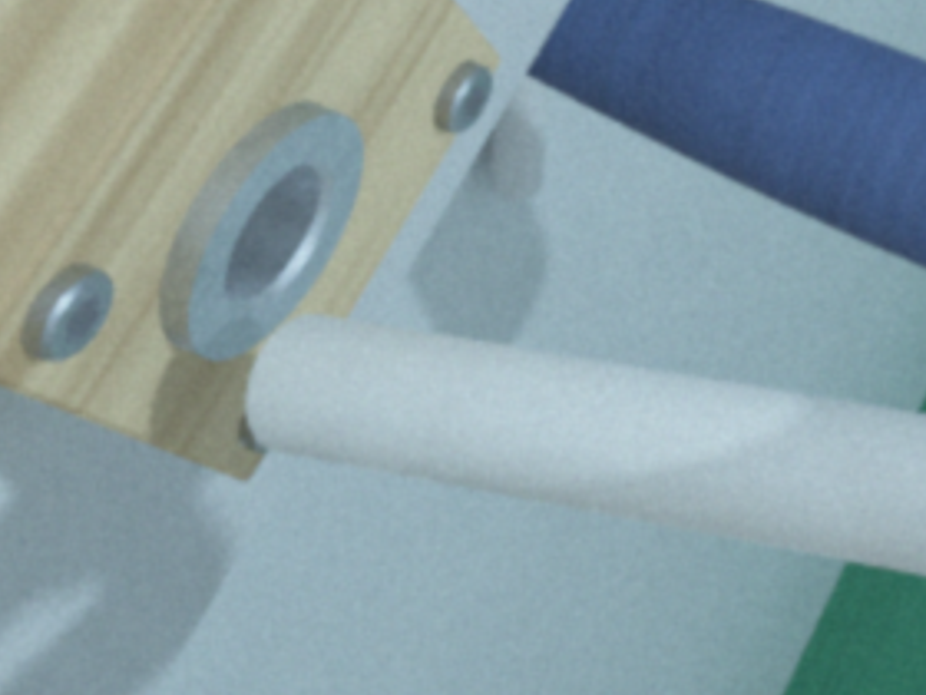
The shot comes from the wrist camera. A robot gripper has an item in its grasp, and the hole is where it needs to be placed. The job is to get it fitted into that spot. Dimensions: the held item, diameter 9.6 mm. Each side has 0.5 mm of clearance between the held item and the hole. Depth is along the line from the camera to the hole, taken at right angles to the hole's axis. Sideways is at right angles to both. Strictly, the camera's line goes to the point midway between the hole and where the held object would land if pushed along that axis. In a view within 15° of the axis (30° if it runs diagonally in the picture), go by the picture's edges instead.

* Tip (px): [298, 382]
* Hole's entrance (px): [280, 236]
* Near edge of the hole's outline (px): [251, 220]
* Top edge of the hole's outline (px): [319, 170]
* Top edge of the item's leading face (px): [324, 316]
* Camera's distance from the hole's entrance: 17.7 cm
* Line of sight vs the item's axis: 50°
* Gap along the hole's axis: 7.5 mm
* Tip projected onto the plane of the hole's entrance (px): [205, 341]
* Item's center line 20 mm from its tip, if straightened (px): [549, 495]

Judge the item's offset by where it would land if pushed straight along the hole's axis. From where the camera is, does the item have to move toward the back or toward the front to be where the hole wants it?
back

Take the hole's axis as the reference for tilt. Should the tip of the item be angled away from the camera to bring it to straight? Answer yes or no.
no

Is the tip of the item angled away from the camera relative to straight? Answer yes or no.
yes

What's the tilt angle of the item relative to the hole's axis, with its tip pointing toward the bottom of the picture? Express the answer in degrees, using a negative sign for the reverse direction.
11

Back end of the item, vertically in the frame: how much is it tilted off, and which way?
11°, up
